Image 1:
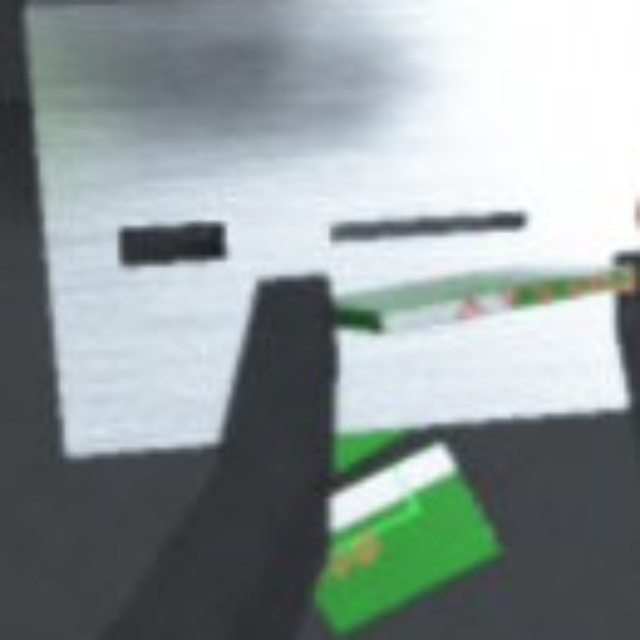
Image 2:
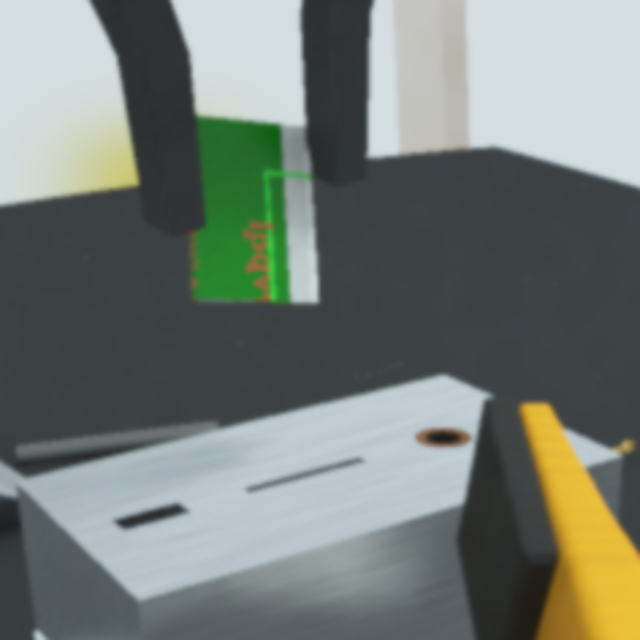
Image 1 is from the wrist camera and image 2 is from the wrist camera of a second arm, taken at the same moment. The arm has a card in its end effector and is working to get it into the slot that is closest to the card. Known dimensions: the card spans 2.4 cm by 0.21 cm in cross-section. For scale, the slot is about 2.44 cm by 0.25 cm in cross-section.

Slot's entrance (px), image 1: [430, 226]
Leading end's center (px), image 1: [412, 291]
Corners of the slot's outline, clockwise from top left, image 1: [329, 223], [530, 210], [530, 229], [329, 243]
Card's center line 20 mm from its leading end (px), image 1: [470, 296]
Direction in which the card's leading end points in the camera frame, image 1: [-0.36, 0.05, 0.93]
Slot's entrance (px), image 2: [305, 474]
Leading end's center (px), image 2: [256, 301]
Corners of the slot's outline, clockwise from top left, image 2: [242, 488], [359, 457], [366, 461], [249, 492]
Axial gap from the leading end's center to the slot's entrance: 32.0 mm
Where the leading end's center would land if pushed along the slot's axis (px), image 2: [266, 473]
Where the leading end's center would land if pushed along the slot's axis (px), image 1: [383, 194]

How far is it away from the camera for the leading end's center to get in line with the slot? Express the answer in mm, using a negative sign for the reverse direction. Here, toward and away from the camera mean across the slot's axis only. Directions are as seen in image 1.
5.8

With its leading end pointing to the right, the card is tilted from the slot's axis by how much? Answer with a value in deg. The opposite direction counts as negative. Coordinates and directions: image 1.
-15

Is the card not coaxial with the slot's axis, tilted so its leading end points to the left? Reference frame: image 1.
Yes

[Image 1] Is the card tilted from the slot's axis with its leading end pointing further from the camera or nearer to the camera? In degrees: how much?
16° further

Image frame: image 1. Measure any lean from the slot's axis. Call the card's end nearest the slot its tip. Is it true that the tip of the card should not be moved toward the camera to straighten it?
No

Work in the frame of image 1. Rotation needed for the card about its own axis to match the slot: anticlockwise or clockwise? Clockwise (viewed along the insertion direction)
Clockwise

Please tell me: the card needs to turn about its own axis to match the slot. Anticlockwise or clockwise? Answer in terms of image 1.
Clockwise

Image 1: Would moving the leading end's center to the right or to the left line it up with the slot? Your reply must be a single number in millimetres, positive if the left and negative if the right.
-4.2

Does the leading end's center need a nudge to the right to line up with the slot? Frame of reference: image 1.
Yes
